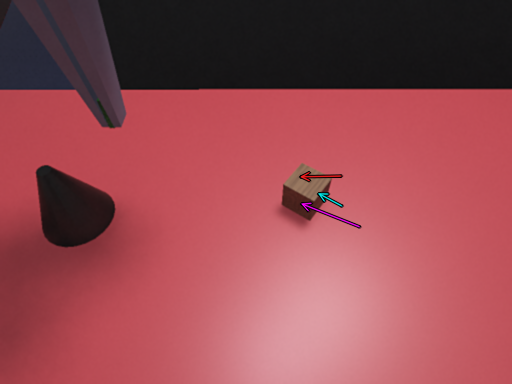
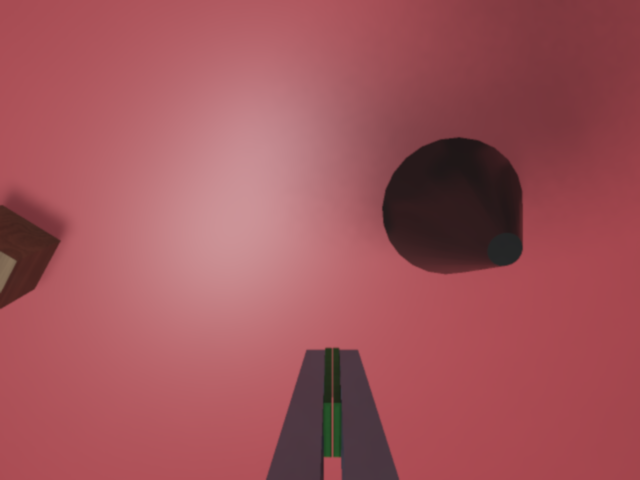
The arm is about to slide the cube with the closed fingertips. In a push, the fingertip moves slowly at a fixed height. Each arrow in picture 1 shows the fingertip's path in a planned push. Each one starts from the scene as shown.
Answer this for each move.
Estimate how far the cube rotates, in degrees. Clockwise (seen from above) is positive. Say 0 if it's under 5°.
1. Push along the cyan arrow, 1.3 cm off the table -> -31
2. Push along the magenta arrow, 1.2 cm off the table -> 45
